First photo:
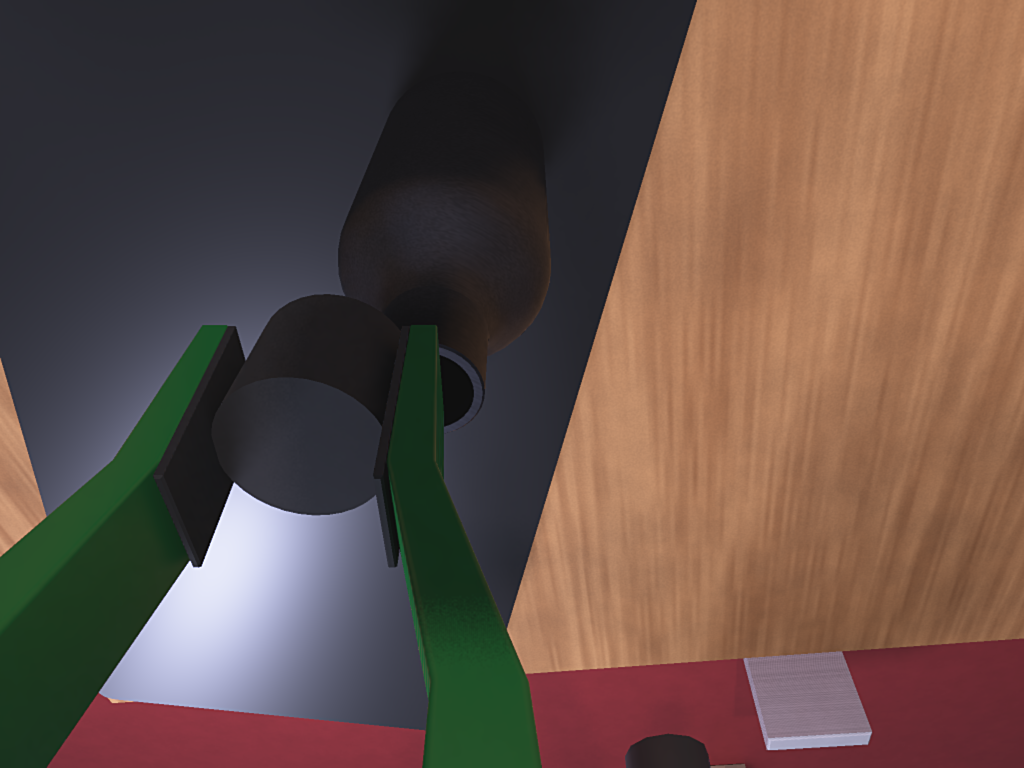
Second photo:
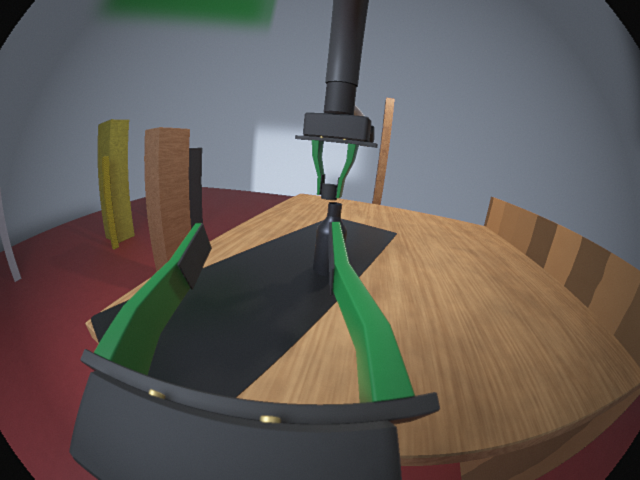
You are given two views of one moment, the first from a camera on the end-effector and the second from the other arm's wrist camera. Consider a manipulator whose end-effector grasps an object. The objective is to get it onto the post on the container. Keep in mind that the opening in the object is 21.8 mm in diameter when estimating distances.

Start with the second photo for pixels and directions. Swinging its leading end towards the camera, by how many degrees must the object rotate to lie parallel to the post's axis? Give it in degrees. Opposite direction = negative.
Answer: -3
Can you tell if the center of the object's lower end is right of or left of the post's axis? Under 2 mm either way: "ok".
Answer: Left
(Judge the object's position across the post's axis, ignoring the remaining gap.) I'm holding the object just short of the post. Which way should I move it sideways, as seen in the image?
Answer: Right.
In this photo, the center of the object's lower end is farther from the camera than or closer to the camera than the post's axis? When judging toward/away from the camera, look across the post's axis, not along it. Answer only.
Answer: Farther
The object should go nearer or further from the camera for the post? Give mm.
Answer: Nearer, 12.2 mm.
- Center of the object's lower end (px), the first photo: (337, 360)
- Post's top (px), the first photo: (425, 392)
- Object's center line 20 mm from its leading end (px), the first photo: (307, 437)
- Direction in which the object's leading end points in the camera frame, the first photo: [0.02, -0.57, 0.82]
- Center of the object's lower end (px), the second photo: (328, 199)
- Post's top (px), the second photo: (335, 203)
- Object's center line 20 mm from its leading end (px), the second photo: (330, 186)
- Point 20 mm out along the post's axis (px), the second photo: (337, 190)
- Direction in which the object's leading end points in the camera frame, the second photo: [-0.11, 0.95, 0.30]
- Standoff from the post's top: 3.0 mm
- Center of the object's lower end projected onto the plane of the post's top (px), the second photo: (328, 200)
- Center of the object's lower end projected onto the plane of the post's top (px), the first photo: (340, 350)
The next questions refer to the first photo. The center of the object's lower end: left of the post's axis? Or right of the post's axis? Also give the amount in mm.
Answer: Left, 15.5 mm
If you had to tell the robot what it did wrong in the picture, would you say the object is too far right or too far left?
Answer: I'd say it's too far left.
